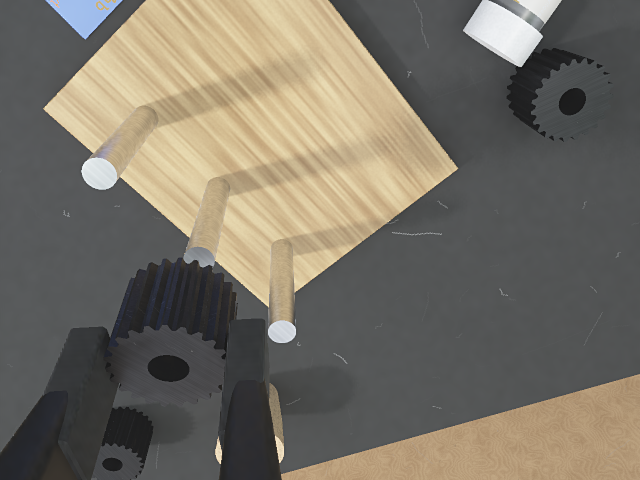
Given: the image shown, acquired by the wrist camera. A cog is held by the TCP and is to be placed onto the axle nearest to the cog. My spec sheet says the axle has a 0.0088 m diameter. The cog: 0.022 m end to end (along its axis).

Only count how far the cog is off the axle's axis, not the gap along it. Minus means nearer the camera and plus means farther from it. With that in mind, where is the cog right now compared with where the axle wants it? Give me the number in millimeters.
+0.9 mm
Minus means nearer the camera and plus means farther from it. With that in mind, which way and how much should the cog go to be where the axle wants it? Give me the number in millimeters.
-0.9 mm
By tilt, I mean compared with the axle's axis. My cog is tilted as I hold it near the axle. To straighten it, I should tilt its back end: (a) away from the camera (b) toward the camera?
b
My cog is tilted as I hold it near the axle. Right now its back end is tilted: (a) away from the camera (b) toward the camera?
a
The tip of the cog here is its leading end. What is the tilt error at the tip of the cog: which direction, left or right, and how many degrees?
Left, 3°
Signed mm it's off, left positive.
1.4 mm
